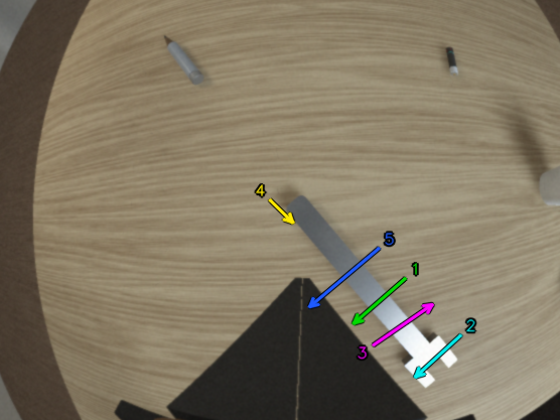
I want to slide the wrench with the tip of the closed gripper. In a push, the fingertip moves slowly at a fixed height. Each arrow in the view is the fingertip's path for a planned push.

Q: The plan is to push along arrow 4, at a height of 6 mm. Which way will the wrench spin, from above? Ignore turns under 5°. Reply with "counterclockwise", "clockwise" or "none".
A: none
